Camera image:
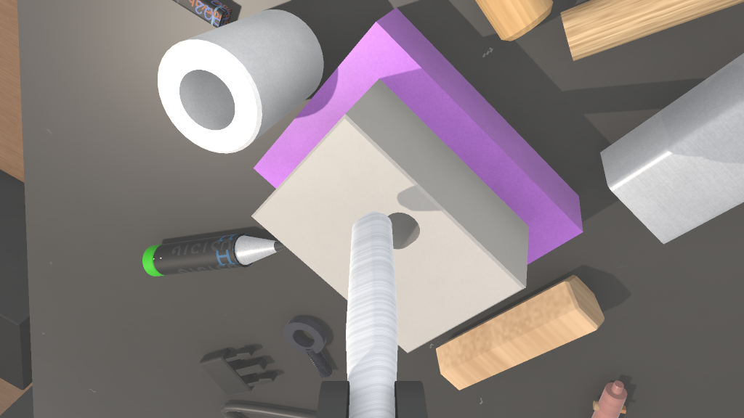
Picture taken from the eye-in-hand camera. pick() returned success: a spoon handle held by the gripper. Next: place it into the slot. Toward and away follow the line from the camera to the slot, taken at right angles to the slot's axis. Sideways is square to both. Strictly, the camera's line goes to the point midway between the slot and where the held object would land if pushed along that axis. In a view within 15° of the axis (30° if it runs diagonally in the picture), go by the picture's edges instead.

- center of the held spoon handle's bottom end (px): [371, 219]
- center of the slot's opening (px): [397, 231]
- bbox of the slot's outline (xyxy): [376, 212, 419, 249]
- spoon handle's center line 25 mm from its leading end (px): [371, 275]
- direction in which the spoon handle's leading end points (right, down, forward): [0.00, -0.54, 0.84]
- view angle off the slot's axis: 37 degrees
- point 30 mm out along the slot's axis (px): [370, 292]
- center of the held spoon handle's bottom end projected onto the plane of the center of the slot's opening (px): [382, 200]
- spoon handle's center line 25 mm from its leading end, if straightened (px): [342, 272]
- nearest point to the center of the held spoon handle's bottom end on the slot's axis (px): [388, 251]
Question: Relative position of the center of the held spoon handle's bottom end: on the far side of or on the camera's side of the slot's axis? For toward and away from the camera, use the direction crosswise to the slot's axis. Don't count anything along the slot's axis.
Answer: camera's side
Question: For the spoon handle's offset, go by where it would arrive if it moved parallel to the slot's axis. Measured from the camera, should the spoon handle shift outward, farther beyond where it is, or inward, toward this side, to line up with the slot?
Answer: Outward
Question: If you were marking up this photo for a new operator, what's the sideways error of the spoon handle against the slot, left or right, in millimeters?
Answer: Left, 9 mm
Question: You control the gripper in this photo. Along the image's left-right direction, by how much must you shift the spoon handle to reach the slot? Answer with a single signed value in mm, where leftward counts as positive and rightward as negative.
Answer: -9 mm
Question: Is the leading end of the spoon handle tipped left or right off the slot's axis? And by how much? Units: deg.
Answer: 16 degrees left
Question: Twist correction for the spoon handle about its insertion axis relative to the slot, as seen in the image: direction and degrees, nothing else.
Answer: counterclockwise 21°
